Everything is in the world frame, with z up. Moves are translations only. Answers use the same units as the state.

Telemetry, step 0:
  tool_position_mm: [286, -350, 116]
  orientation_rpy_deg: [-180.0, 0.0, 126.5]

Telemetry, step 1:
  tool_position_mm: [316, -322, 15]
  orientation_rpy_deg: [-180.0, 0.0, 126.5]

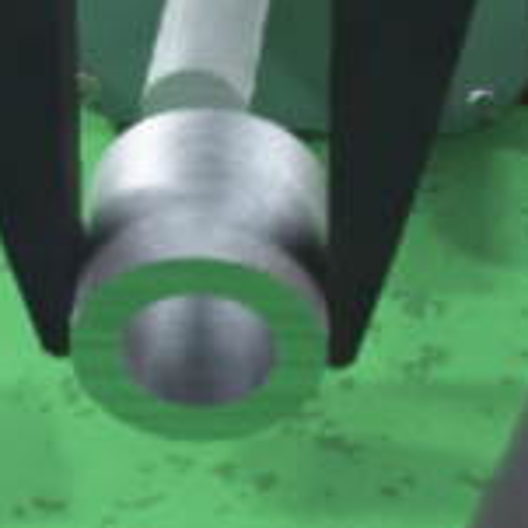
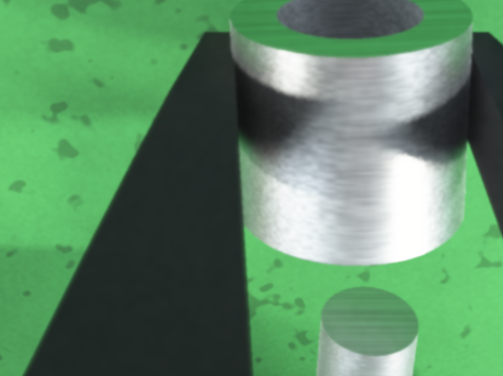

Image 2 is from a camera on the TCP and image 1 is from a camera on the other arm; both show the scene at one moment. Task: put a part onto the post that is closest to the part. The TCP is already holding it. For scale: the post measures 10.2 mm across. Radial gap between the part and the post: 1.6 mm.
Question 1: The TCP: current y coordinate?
-322 mm
